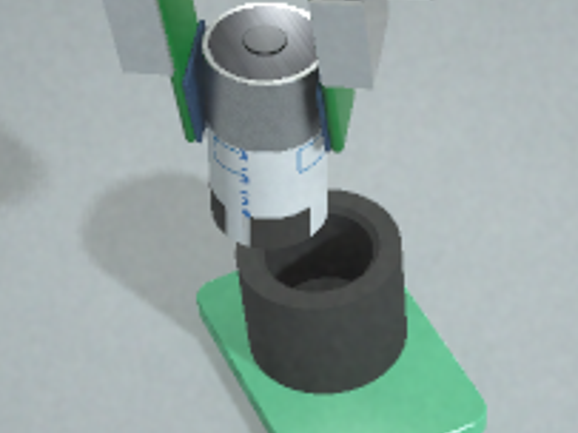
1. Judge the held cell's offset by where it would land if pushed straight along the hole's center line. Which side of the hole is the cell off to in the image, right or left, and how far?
Left, 12.8 mm
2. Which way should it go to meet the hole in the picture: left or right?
Right
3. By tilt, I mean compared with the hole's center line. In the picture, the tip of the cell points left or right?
left
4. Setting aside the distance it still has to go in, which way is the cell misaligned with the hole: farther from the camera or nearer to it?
Nearer
